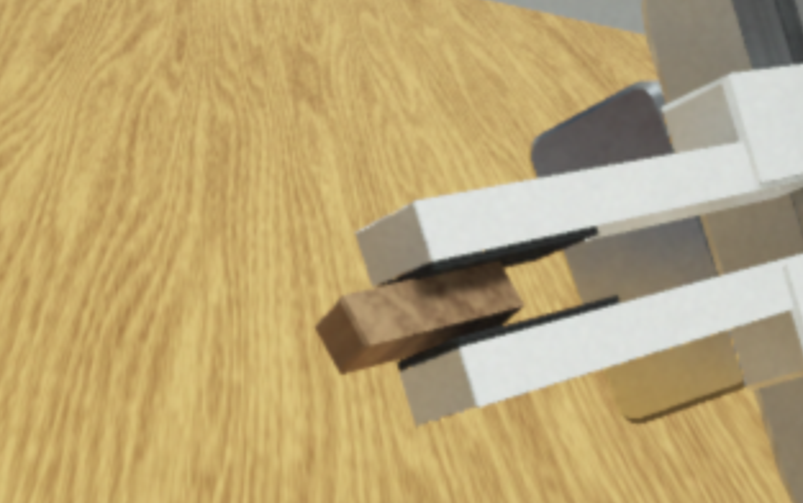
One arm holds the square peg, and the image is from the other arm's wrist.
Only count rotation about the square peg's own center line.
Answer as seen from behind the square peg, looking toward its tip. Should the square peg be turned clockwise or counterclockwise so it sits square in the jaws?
counterclockwise
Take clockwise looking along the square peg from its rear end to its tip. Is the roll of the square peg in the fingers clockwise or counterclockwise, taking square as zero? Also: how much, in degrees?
clockwise, 16°
